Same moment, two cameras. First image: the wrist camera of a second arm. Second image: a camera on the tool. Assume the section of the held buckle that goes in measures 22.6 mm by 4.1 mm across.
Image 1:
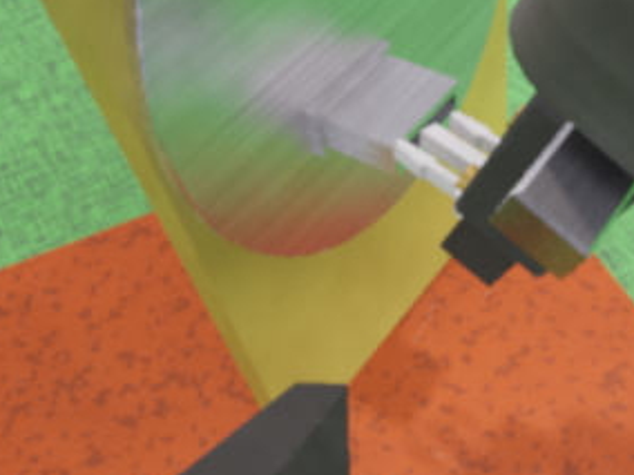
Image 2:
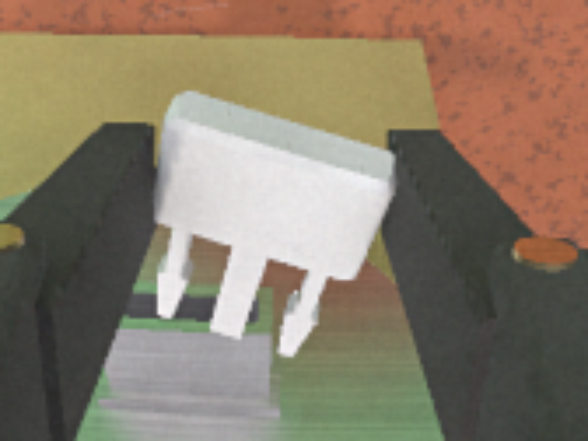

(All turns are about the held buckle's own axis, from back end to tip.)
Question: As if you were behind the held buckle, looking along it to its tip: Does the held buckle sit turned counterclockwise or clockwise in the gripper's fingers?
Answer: clockwise
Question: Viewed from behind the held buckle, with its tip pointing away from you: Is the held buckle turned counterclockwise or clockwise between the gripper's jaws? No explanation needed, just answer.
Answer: clockwise
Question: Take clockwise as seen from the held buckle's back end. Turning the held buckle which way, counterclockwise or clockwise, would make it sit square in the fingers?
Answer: counterclockwise
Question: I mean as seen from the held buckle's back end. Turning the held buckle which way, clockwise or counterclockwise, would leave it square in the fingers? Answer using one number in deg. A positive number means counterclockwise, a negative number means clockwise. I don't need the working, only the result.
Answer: 12
